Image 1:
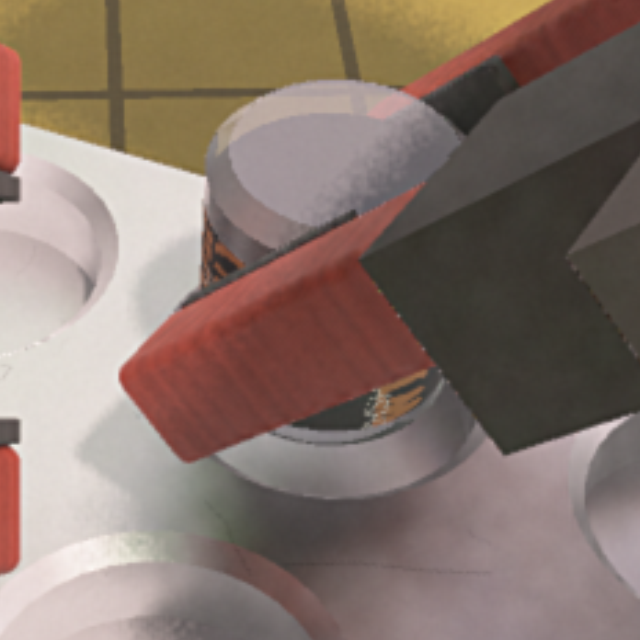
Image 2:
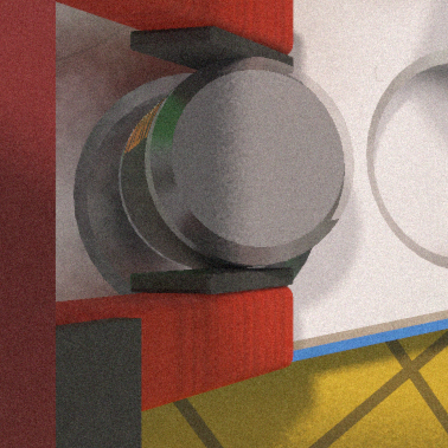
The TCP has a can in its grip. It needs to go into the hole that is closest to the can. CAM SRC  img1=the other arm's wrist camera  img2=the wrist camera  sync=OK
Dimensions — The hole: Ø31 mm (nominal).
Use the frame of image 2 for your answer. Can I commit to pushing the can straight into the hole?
Yes. It's lined up and straight, so guide it straight in.
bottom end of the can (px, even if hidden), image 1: (320, 364)
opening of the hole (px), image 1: (328, 365)
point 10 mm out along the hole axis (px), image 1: (337, 292)
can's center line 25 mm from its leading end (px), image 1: (344, 170)
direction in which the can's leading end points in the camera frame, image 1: [-0.01, 0.66, 0.75]
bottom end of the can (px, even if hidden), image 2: (206, 182)
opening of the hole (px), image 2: (203, 197)
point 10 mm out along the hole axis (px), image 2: (221, 192)
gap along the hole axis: 1.9 mm
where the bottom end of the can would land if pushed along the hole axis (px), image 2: (203, 183)
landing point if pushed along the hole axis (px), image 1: (318, 377)
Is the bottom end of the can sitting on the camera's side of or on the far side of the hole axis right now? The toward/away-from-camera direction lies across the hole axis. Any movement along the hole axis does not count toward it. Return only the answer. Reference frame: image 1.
camera's side
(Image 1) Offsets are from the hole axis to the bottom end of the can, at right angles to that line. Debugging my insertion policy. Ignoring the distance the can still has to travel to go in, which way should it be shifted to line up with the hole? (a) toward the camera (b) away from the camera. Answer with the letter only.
b
